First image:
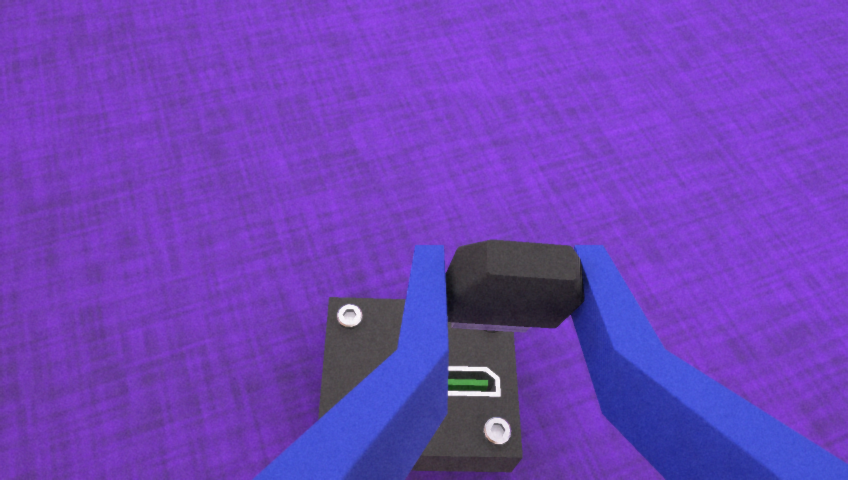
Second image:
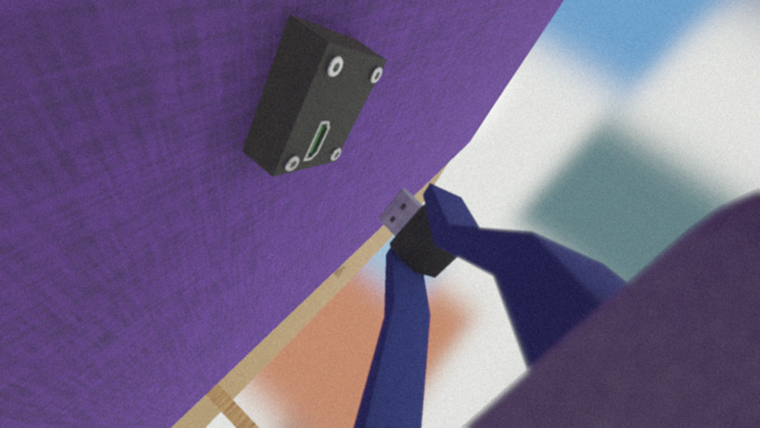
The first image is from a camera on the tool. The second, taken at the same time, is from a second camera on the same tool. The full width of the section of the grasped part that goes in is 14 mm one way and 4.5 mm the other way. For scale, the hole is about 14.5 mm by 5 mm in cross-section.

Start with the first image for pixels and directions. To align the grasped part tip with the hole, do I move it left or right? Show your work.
Tip at [488, 319], hole at [464, 381]
Gap along the axis ≈ 35.3 mm
Pushed straight in, it lands at [467, 382]
Its miss has a component of 3.0 px right
Scale that way ≈ 4.32 px/mm
Offset = 3.0 / 4.32 = 0.7 mm
Answer: left

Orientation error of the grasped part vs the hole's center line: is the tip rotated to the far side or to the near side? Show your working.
Tip at [488, 319]
20 mm back along its center line: [517, 278]
If it were straight, that would be at [505, 266]
The difference has a component of 7.2 px to the near side
At about 5.36 px/mm, that's 7.2 / 5.36 = 1.3 mm
Its back end leans asin(1.3 / 20) = 4° that way, so its tip points to the far side
Answer: far side
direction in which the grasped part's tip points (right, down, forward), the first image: [-0.15, 0.42, 0.90]
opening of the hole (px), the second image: [317, 141]
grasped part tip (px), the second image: [392, 202]
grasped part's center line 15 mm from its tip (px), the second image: [423, 234]
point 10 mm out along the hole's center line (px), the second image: [338, 157]
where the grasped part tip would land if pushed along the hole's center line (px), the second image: [316, 142]

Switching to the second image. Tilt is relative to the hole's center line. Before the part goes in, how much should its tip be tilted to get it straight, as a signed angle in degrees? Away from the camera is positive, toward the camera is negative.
-3°
